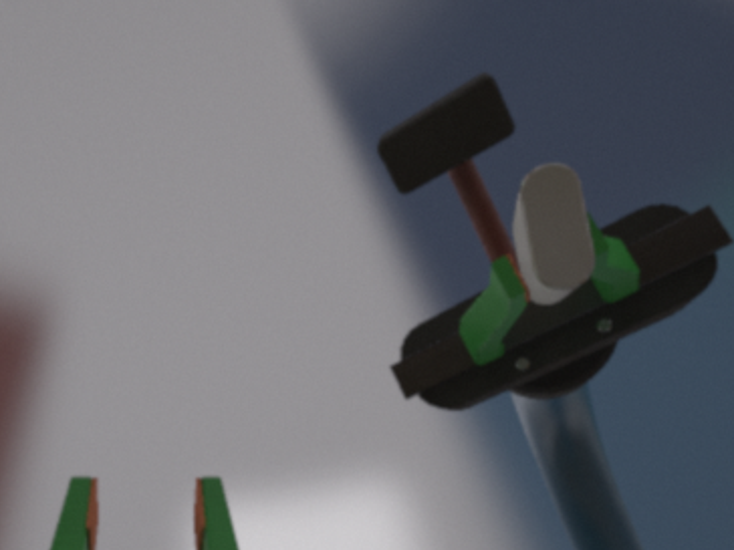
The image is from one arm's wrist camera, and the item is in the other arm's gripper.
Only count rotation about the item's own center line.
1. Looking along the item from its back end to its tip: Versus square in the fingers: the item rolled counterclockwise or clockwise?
counterclockwise
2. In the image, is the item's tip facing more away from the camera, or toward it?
toward
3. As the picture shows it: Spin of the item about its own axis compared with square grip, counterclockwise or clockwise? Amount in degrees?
clockwise, 16°
